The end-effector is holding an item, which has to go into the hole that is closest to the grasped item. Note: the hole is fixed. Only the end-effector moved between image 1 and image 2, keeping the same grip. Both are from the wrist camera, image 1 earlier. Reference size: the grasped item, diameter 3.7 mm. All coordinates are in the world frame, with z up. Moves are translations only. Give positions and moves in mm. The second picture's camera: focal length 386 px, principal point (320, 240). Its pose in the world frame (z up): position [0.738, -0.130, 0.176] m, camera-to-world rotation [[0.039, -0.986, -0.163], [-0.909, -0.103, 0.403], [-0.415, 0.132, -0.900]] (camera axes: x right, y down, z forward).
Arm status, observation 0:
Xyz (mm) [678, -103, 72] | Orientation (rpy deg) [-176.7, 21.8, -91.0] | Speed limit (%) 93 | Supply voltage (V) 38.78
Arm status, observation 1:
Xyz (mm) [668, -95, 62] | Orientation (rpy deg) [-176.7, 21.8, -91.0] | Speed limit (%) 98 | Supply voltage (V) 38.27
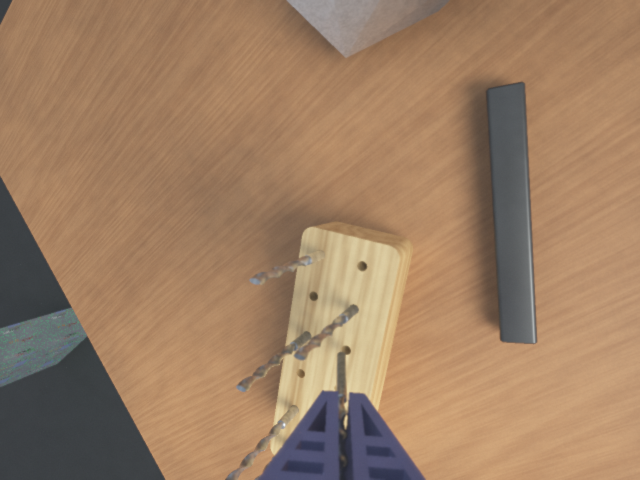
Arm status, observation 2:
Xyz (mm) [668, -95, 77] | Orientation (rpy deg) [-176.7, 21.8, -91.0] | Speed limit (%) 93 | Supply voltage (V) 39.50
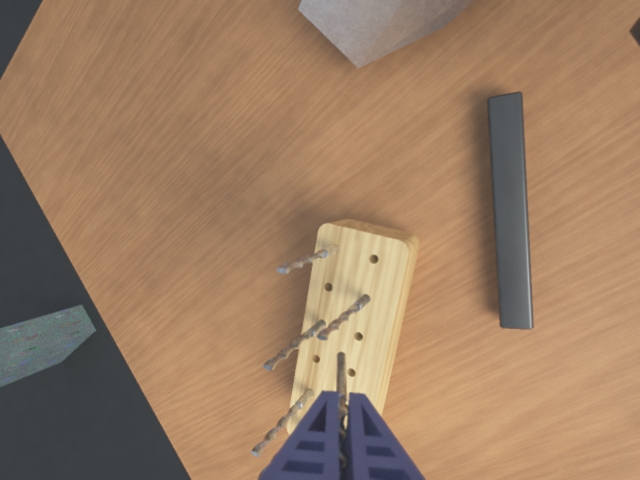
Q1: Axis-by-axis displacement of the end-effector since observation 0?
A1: [-10, 8, 5]
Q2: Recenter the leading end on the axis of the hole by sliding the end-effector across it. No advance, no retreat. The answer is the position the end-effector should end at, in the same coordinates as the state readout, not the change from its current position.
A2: [668, -95, 77]
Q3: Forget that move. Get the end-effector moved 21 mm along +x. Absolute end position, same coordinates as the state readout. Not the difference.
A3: [689, -95, 77]
